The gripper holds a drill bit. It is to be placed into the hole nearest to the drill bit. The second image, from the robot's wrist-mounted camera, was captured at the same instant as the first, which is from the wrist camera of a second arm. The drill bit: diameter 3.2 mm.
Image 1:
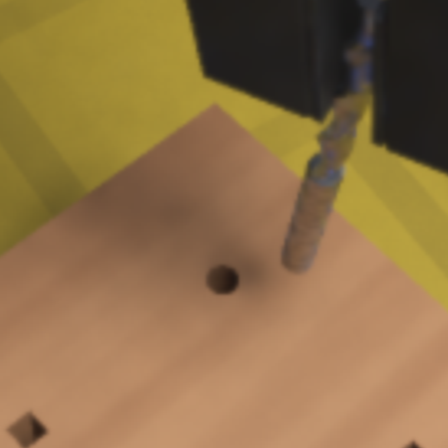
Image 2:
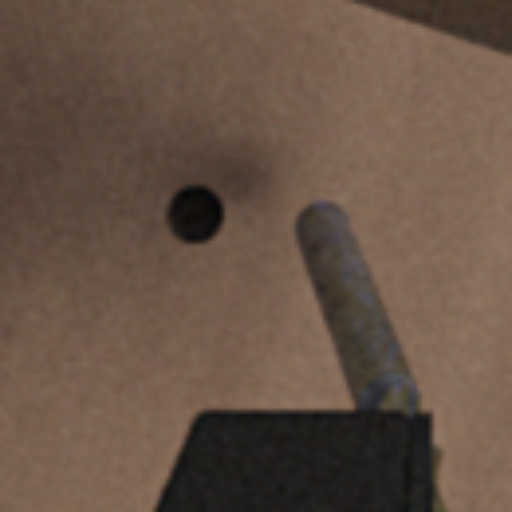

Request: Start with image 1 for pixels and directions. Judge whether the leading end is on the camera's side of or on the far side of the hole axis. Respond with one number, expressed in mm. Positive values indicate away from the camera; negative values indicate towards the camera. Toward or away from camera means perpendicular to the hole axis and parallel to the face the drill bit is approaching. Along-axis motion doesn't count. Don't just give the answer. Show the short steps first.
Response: Leading end at (296, 259), hole at (222, 280)
Gap along the axis ≈ 8.7 mm
Pushed straight in, it lands at (290, 303)
Its miss has a component of 16.6 px towards the camera
Scale that way ≈ 8.6 px/mm
Offset = 16.6 / 8.6 = 1.9 mm
=> -1.9
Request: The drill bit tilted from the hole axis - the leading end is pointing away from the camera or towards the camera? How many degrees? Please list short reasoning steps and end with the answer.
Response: If it were straight, the drill bit would be seen about 31° from end-on
It's seen about 20° from end-on
Its rear end leans 31 - 20 = 11° towards the camera, so its leading end points away from the camera
=> away, 11 degrees
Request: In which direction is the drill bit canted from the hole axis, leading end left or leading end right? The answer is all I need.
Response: left
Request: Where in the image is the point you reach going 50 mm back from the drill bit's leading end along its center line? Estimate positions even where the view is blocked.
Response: (372, 22)
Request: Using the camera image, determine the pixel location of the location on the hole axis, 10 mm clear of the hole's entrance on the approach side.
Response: (225, 227)
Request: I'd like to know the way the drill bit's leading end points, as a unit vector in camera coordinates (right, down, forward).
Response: [0.00, 0.37, 0.93]
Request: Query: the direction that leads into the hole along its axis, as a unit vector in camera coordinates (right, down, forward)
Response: [0.02, 0.56, 0.83]
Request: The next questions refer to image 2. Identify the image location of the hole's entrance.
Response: (195, 214)
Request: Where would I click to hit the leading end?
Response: (321, 225)
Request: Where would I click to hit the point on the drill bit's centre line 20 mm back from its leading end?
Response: (378, 376)
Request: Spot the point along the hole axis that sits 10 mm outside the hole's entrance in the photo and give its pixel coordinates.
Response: (190, 250)
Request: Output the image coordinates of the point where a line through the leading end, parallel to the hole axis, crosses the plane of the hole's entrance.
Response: (318, 196)
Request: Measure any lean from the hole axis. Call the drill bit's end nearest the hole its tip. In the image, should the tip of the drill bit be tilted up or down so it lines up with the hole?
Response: down
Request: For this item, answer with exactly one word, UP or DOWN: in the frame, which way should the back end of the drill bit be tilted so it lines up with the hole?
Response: UP
